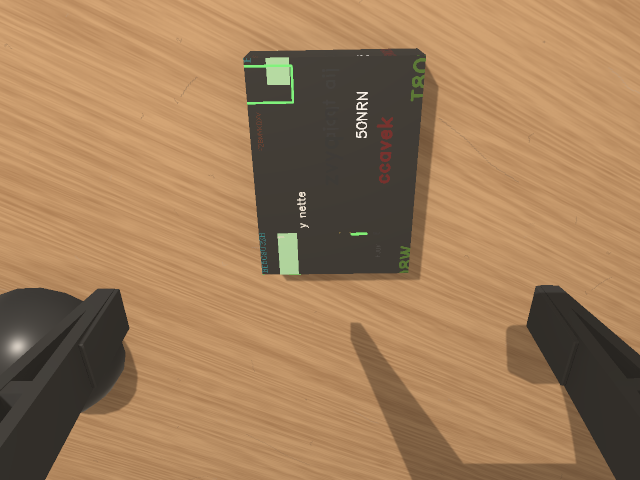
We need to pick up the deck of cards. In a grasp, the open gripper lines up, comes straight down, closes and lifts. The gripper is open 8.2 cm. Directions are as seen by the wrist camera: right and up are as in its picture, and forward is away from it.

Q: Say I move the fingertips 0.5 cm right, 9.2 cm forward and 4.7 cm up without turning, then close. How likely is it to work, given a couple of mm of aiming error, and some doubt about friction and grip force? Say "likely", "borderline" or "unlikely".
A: likely
